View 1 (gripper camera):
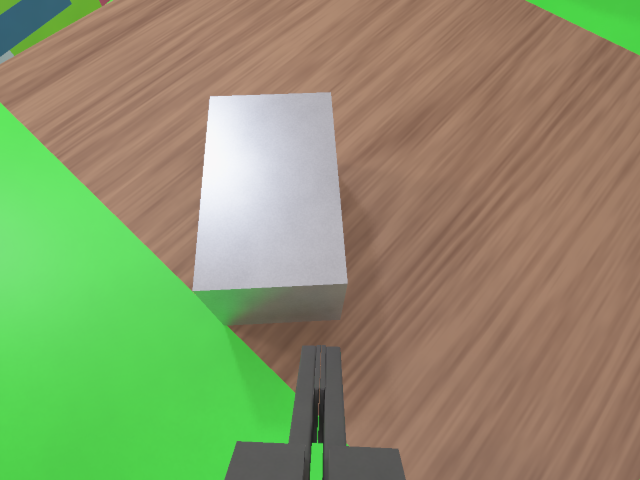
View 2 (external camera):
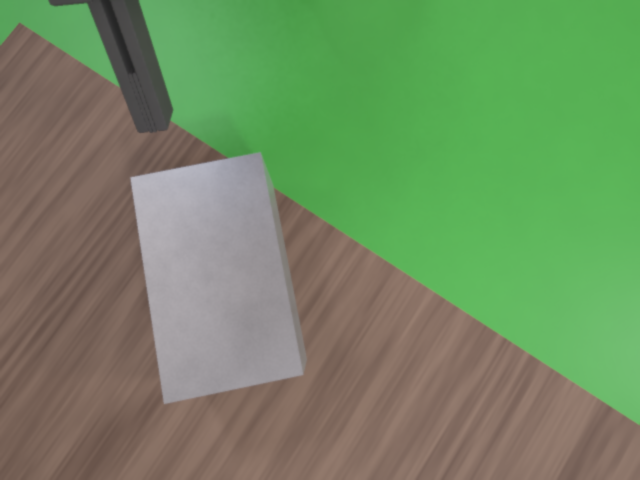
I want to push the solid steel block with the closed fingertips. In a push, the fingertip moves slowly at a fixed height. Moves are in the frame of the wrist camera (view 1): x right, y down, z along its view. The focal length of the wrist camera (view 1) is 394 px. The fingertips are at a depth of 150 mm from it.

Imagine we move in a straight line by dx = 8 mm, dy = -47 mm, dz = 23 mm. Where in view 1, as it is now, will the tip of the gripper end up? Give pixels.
(337, 243)

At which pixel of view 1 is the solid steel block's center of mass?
(276, 210)

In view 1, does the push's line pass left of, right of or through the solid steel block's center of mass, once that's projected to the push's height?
Right of it

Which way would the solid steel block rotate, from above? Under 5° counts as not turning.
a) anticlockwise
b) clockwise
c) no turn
a

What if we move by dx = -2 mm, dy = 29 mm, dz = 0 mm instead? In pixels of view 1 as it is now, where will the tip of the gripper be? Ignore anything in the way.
(315, 445)

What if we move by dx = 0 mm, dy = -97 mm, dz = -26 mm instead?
(320, 86)

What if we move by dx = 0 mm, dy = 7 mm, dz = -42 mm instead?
(320, 443)

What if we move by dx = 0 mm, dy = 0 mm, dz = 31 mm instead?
(320, 346)
